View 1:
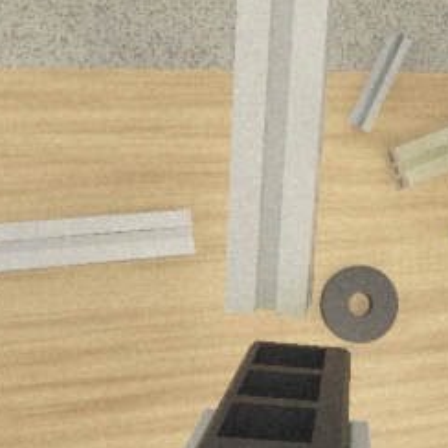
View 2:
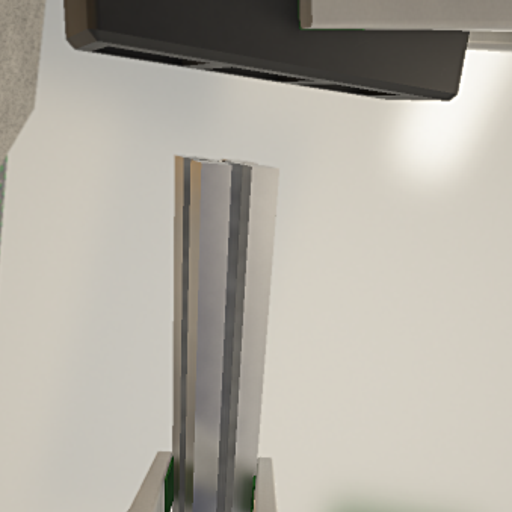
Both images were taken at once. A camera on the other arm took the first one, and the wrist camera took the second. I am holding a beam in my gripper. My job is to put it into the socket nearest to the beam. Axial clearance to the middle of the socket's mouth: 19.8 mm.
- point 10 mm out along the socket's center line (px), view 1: (284, 348)
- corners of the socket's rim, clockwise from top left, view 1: (248, 369), (322, 375), (318, 401), (235, 395)
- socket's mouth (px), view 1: (281, 384)
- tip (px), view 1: (270, 305)

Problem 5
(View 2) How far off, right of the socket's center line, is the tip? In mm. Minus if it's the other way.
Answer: -6

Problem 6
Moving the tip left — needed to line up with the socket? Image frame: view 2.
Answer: no
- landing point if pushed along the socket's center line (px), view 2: (229, 72)
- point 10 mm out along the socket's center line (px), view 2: (254, 121)

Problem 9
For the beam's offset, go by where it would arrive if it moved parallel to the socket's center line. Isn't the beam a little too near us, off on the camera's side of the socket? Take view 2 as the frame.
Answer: No
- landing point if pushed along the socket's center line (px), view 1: (266, 376)
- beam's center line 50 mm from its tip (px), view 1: (282, 107)

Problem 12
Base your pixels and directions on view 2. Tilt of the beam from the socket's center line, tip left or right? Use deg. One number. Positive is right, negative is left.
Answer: 0

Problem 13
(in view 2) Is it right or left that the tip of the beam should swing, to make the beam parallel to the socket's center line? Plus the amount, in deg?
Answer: 0°
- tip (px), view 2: (226, 161)

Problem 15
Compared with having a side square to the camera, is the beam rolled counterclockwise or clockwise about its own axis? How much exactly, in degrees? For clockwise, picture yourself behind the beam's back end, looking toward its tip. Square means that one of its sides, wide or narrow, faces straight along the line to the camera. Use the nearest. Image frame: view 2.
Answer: clockwise, 22°

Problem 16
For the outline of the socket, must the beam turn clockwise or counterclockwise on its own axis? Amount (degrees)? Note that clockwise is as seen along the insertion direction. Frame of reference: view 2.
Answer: counterclockwise, 1°
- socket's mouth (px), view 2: (257, 75)

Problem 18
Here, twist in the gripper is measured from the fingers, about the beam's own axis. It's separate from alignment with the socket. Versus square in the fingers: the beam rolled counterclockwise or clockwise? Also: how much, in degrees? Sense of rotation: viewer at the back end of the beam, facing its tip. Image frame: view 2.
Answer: clockwise, 27°
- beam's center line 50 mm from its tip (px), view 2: (218, 348)

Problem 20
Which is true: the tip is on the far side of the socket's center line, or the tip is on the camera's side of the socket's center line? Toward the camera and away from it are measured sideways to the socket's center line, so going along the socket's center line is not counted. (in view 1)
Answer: far side

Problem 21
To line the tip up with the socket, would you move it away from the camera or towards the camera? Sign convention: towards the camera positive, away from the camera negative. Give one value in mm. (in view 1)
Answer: 6
